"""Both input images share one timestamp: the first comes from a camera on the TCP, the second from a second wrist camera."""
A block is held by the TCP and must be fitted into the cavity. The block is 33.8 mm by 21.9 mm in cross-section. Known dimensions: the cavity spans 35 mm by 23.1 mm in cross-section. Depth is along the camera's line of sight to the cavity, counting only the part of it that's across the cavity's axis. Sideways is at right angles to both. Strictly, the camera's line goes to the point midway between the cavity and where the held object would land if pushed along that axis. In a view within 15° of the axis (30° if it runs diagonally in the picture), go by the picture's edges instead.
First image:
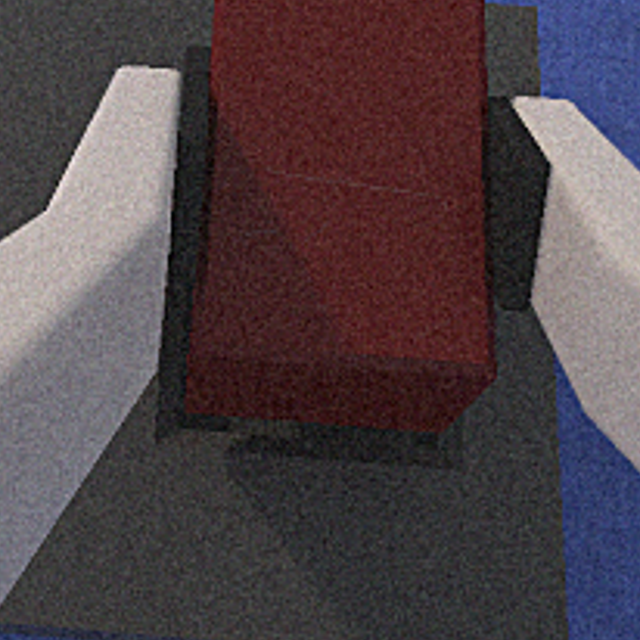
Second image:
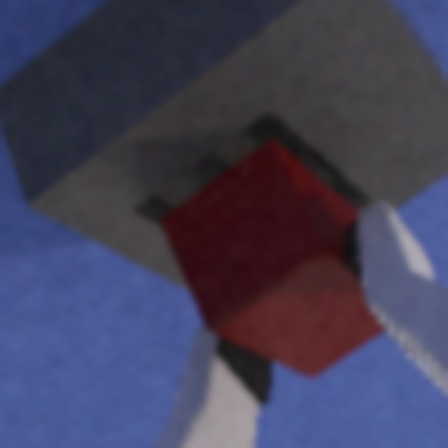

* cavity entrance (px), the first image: (315, 242)
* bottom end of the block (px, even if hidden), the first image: (317, 236)
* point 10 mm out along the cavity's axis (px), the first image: (328, 206)
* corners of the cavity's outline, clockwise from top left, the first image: (203, 63), (437, 81), (441, 446), (176, 424)
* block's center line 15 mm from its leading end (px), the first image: (337, 177)
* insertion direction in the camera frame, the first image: [-0.02, 0.45, 0.89]
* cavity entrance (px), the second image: (261, 205)
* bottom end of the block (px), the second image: (265, 213)
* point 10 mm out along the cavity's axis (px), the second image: (283, 251)
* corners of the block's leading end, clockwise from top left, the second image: (163, 215), (267, 140), (355, 212), (263, 275)
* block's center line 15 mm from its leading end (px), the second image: (301, 285)
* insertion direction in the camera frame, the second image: [-0.38, -0.77, 0.51]
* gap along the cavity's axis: 2 mm
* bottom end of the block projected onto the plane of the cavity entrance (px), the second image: (261, 205)
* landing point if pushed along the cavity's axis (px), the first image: (315, 242)
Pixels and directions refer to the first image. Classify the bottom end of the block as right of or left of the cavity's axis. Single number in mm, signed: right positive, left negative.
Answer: 0
